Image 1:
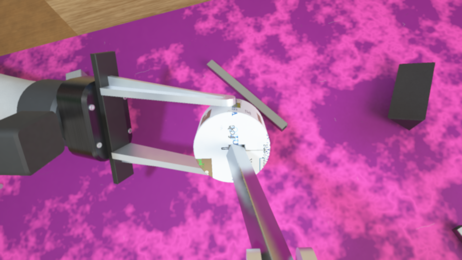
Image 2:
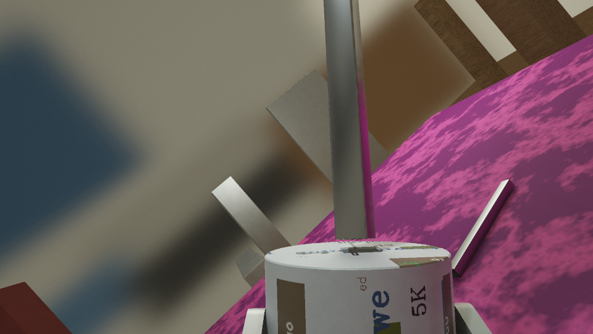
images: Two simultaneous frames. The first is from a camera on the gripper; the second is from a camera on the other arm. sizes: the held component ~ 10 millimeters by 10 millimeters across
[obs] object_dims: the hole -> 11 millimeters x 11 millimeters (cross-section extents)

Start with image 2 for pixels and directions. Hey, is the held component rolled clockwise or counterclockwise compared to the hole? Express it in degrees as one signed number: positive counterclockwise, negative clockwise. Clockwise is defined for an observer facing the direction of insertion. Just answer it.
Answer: -25
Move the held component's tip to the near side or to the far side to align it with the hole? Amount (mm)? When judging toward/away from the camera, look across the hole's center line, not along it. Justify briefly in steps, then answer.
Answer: Image 2: tip at (356, 239), hole at (361, 249)
Image 1: tip at (235, 152), hole at (237, 152)
Let g be the gap along the axis, d the offset away from image 2's camera, and s the offset to the right in image 2
s ≈ -1.5 mm
In image 2 it looks 3.1 mm out along the axis: 0.99 g + 0.14 d = 3.1
In image 1 it looks -1.2 mm across the axis (right is positive): 0.99 d - 0.16 s = -1.2
Solving: g = 3.3 mm, d = -1.5 mm
So: Far side, 1.5 mm
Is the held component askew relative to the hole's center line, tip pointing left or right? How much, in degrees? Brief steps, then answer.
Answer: Tip at (356, 239)
50 mm back along its center line: (346, 84)
If it were straight, that would be at (348, 76)
The difference has a component of 3.0 px left
At about 3.15 px/mm, that's 3.0 / 3.15 = 1.0 mm
Its tail end leans asin(1.0 / 50) = 1° that way, so its tip points right
So: Right, 1°
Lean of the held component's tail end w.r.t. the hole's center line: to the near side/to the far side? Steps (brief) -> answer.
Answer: Tip at (356, 239)
50 mm back along its center line: (346, 84)
If it were straight, that would be at (348, 76)
The difference has a component of 6.4 px to the far side
At about 0.95 px/mm, that's 6.4 / 0.95 = 6.7 mm
Its tail end leans asin(6.7 / 50) = 8° that way, so its tip points to the near side
So: Far side
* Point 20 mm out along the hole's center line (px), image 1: (237, 165)
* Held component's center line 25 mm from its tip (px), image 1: (241, 169)
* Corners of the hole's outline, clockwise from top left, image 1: (228, 145), (244, 144), (245, 159), (229, 159)
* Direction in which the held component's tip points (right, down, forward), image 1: [-0.15, -0.34, 0.93]
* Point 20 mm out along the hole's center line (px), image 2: (358, 183)
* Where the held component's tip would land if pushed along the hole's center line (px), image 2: (356, 250)
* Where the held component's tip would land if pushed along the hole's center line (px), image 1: (235, 150)
